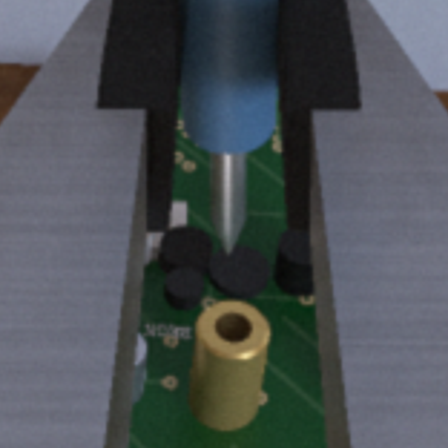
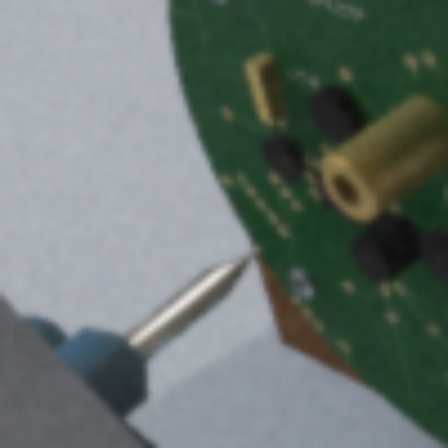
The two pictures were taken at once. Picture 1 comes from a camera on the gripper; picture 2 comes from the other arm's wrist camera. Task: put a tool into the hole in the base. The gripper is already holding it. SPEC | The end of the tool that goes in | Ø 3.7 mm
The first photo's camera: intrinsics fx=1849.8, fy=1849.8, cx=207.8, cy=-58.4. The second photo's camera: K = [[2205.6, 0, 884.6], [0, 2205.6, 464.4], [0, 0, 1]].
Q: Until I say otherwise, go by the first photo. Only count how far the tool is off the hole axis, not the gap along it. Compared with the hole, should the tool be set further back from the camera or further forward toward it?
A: Further back
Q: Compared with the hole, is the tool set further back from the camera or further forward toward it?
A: Further forward
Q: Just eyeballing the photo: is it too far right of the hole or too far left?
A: It's too far left.
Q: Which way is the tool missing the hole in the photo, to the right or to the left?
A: It's missing it to the left.
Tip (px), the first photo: (228,251)
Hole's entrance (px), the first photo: (233,327)
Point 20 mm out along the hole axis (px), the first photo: (248,212)
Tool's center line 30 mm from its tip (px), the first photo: (229,55)
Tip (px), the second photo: (251,255)
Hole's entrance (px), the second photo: (346,190)
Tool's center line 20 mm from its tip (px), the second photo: (118,362)
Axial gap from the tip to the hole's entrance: 0.0155 m
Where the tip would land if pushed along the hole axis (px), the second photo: (354,182)
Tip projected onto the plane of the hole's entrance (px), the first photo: (217,339)
